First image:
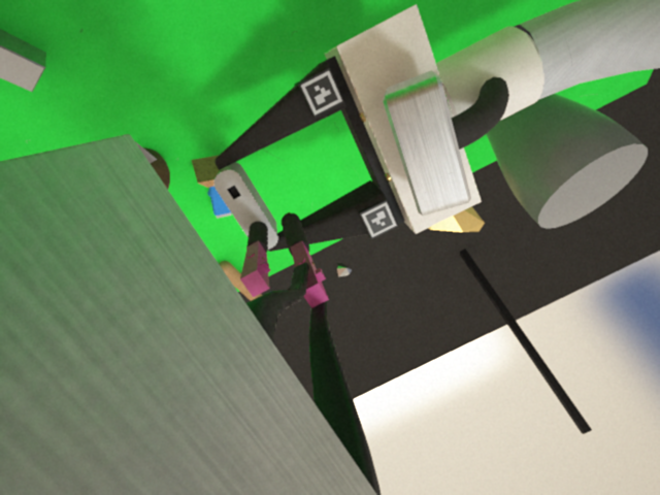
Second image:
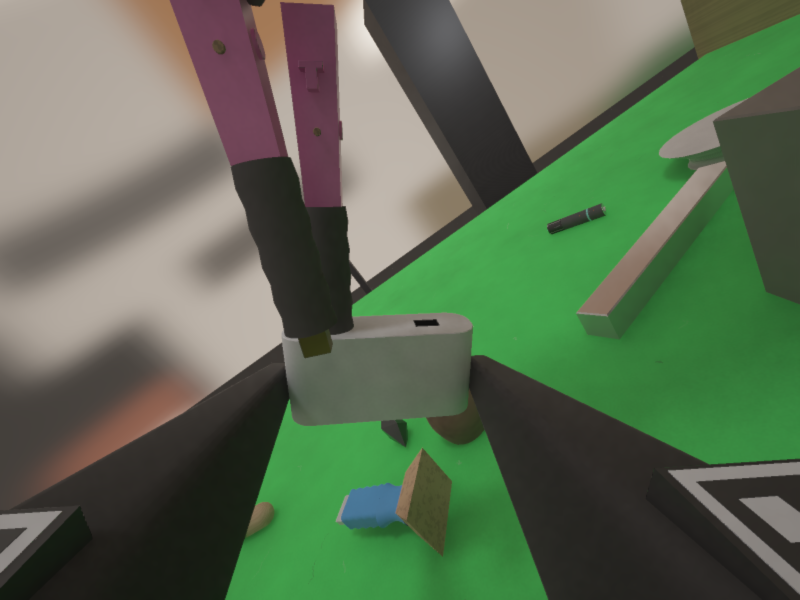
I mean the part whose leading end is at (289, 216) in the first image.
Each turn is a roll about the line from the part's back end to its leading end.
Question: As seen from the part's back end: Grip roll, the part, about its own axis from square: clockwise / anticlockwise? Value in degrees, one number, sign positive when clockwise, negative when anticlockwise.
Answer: 0
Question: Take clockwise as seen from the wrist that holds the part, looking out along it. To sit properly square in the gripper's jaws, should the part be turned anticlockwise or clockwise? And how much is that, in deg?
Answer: 0°
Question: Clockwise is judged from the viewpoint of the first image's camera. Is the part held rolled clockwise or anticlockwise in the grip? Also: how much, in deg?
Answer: 0°
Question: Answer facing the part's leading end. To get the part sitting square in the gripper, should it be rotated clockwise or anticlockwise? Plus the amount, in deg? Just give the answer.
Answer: 0°
